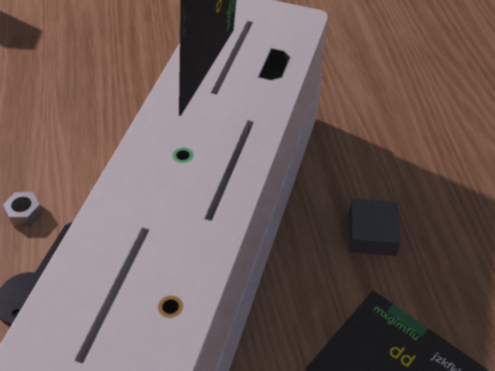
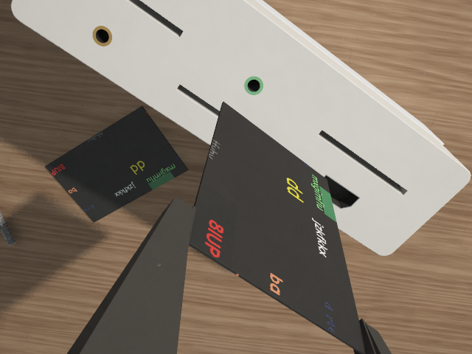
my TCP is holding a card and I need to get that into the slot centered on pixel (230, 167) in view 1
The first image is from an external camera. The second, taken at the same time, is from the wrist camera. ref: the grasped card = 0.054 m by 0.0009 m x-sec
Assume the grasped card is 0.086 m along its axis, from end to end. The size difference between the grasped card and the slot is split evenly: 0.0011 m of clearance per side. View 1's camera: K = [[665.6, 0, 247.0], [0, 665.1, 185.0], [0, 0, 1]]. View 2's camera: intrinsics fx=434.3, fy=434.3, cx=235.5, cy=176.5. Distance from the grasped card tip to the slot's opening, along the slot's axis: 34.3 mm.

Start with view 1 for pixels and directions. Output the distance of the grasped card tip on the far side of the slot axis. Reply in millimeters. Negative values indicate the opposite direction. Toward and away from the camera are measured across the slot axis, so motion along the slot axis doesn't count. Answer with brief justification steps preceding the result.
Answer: View 1: tip at (207, 70), slot at (230, 167)
View 2: tip at (276, 142), slot at (228, 120)
Let g be the gap along the axis, d the offset away from view 1's camera, and s the offset to the right in view 1
s ≈ -8.8 mm
In view 1 it looks 37.0 mm out along the axis: 0.66 g + 0.75 d + 0.02 s = 37.0
In view 2 it looks 20.4 mm across the axis (right is positive): 0.99 d - 0.13 s = 20.4
Solving: g = 34.2 mm, d = 19.5 mm
So: 19.5
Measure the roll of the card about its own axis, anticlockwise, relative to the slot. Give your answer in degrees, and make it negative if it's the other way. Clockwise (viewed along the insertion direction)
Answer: -3
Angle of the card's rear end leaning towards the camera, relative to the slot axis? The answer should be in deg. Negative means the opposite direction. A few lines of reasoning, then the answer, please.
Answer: If it were straight, the card would be seen about 49° from end-on
It's seen about 48° from end-on
Its rear end leans 49 - 48 = 1° nearer to the camera, so its tip points further from the camera
So: 1
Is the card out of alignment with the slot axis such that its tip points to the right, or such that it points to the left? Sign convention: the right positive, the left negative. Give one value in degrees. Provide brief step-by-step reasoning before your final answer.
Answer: Tip at (207, 70)
20 mm back along its center line: (210, 28)
If it were straight, that would be at (206, 28)
The difference has a component of 3.6 px to the right
At about 2.77 px/mm, that's 3.6 / 2.77 = 1.3 mm
Its rear end leans asin(1.3 / 20) = 4° that way, so its tip points to the left
So: -4
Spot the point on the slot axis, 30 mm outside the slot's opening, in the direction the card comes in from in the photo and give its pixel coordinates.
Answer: (231, 114)
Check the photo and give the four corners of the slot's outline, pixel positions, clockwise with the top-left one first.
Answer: (247, 120), (254, 121), (211, 220), (204, 218)
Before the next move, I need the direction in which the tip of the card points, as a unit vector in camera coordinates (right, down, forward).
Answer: [-0.09, 0.62, 0.78]
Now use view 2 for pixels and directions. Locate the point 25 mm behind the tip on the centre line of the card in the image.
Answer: (277, 172)
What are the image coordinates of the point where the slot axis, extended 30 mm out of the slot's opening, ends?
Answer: (224, 144)
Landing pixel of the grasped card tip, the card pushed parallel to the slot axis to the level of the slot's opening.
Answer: (272, 115)
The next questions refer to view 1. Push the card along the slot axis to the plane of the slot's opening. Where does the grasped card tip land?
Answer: (209, 132)
